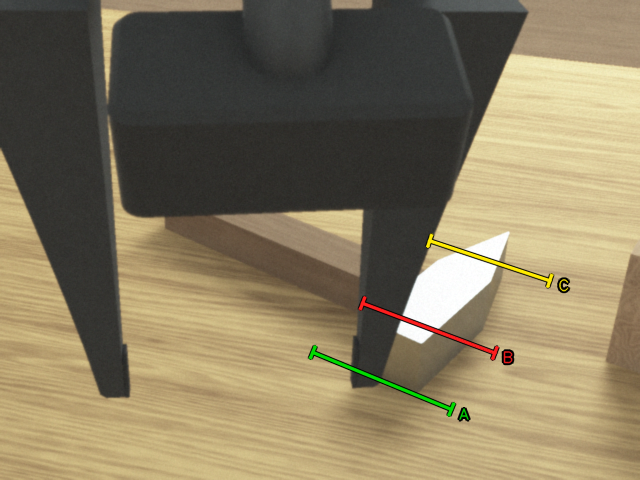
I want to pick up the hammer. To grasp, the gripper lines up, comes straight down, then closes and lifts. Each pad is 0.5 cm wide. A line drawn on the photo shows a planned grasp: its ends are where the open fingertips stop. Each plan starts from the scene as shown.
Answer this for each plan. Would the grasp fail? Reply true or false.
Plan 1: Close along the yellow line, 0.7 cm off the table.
true
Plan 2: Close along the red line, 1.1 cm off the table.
false
